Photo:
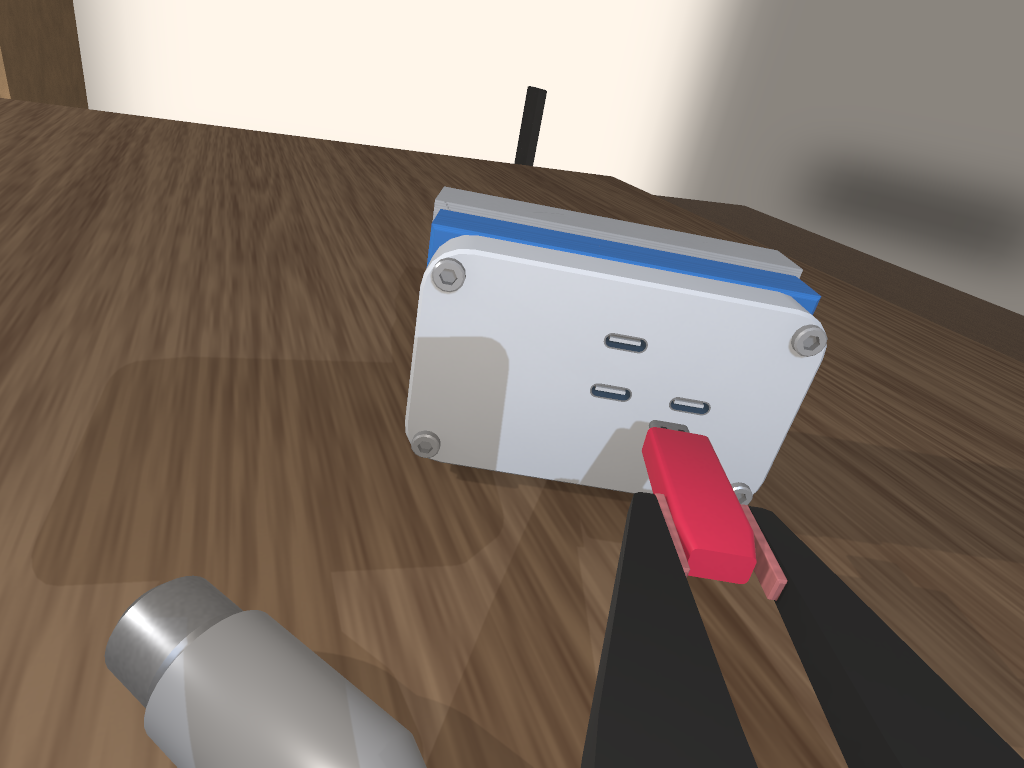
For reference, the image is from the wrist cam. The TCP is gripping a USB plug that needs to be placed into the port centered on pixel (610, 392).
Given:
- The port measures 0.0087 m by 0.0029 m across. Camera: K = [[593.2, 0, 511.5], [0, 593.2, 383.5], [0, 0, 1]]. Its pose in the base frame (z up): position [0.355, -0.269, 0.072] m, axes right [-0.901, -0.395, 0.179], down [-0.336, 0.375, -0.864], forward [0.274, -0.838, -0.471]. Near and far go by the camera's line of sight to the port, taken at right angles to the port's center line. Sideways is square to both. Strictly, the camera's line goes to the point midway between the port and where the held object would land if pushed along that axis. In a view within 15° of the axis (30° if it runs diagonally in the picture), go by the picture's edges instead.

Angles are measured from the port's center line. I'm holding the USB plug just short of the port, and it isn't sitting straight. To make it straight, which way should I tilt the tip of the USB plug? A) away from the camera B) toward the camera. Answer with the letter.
B

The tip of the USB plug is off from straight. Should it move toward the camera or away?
toward

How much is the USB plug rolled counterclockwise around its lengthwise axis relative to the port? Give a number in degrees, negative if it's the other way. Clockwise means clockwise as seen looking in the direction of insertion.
+1

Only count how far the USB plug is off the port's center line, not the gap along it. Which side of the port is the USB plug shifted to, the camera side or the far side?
The far side, 8 mm.

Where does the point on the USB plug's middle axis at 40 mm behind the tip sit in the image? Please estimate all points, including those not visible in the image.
x=717, y=559

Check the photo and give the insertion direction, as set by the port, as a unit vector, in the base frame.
[0.38, -0.93, 0.00]

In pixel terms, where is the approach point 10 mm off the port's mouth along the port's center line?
x=617, y=416

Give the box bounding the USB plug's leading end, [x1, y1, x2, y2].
[648, 419, 687, 434]

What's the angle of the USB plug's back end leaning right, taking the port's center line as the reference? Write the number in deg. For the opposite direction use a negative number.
-1

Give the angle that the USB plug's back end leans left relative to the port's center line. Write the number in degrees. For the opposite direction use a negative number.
+1

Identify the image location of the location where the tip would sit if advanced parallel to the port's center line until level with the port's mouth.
x=661, y=409

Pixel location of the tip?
x=668, y=426

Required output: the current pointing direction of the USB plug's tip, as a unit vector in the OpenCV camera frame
[0.05, -0.43, 0.90]

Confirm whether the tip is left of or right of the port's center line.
right

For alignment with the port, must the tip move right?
no

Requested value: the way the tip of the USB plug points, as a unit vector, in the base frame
[0.34, -0.94, -0.04]

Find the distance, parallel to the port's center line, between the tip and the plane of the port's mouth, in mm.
7 mm

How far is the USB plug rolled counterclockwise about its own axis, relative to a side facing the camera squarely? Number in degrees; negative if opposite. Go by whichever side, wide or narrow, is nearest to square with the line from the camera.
-33

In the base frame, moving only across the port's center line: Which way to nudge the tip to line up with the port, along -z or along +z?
+z

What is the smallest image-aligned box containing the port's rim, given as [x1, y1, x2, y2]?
[591, 384, 630, 400]
